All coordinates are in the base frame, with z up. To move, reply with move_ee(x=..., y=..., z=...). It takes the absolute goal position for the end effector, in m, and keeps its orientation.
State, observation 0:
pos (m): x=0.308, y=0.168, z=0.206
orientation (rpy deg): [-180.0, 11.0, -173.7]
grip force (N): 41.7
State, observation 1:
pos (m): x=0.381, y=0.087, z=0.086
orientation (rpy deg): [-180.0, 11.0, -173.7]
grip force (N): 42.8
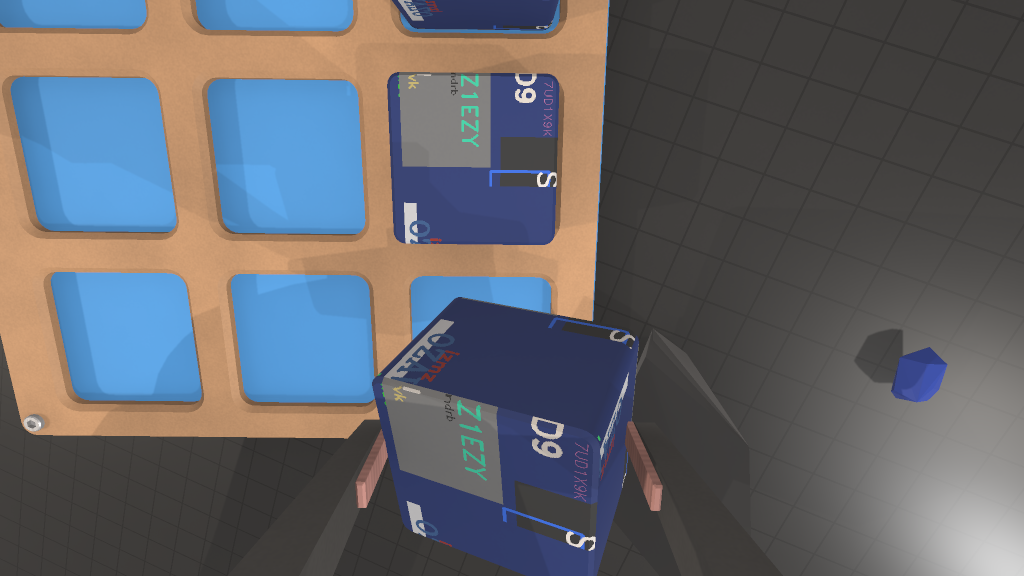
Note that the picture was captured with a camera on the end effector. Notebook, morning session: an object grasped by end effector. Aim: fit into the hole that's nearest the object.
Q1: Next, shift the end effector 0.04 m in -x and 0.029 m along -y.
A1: move_ee(x=0.341, y=0.058, z=0.086)
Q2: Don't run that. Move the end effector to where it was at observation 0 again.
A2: move_ee(x=0.308, y=0.168, z=0.206)
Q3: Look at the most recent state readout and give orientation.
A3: [-180.0, 11.0, -173.7]
